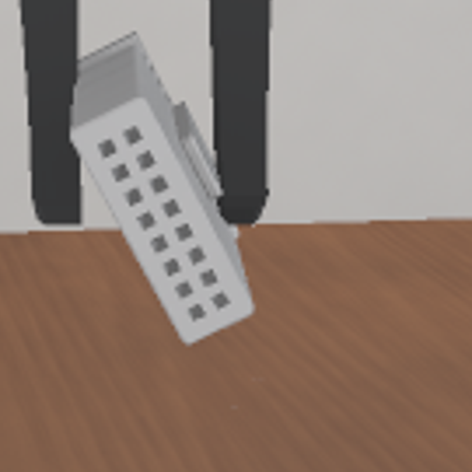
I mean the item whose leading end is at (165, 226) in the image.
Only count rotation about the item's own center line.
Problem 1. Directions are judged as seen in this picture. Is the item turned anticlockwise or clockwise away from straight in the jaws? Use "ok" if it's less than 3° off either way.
Anticlockwise

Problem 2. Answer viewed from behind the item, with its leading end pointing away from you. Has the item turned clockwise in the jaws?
Yes
